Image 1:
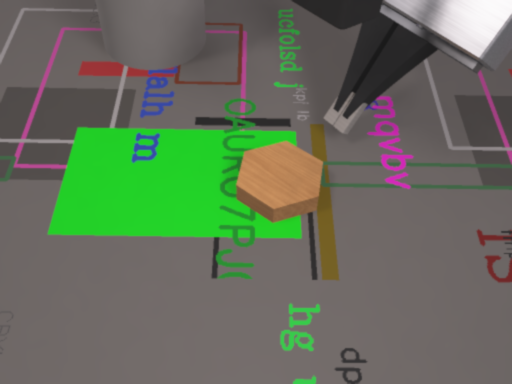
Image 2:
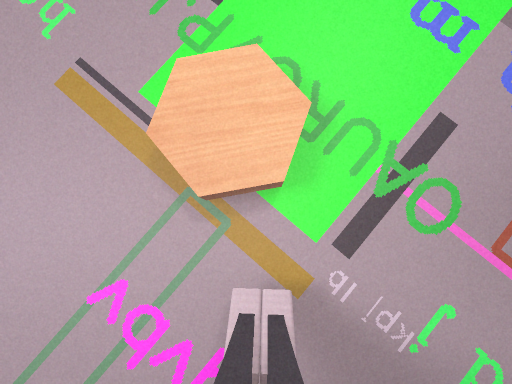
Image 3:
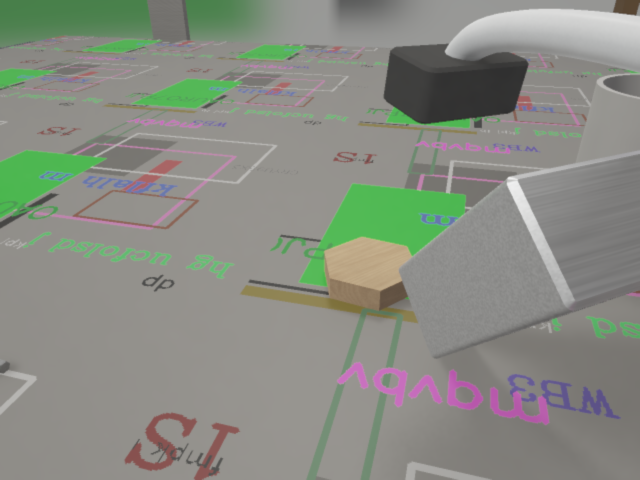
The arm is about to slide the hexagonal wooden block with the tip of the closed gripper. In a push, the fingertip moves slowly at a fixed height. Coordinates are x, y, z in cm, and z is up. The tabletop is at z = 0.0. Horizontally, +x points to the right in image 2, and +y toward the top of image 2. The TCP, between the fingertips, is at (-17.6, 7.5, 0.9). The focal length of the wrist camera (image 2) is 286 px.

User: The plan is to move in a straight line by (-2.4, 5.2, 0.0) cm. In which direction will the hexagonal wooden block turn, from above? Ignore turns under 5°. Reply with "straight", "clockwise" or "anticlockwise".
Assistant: clockwise

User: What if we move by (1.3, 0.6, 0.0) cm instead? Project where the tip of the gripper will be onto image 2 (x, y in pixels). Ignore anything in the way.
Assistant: (300, 278)

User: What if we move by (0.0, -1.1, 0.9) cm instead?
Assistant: (261, 337)
